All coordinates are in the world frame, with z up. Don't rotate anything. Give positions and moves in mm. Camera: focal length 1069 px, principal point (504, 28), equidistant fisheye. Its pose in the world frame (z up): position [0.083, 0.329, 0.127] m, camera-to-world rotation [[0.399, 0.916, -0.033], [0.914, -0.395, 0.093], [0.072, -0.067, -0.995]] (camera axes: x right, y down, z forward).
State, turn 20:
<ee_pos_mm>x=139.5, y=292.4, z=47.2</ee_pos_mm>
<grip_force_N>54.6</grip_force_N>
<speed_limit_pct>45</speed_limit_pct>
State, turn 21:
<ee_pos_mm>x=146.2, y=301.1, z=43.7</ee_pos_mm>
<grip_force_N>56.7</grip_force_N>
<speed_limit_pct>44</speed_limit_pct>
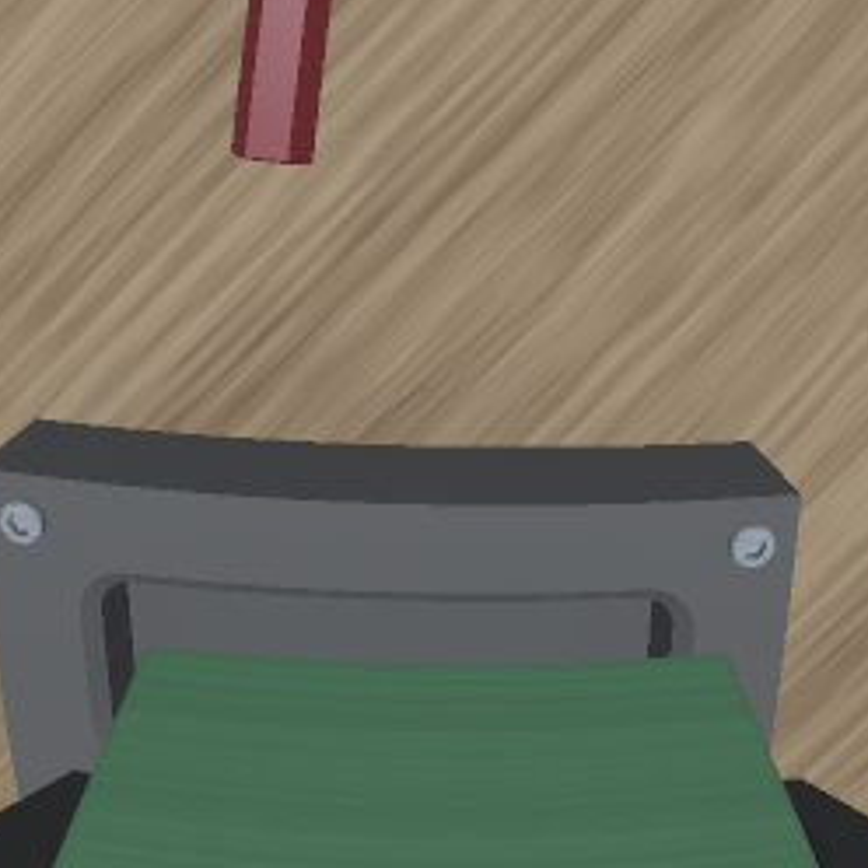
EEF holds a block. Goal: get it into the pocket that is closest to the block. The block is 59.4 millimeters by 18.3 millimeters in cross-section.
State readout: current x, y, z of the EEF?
x=146.2, y=301.1, z=43.7
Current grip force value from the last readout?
56.7 N
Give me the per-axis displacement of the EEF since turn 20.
x=6.7, y=8.7, z=-3.5
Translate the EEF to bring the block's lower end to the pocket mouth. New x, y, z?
x=145.2, y=295.4, z=34.4
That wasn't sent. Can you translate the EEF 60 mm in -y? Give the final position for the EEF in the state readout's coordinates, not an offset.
x=146.2, y=241.1, z=43.7
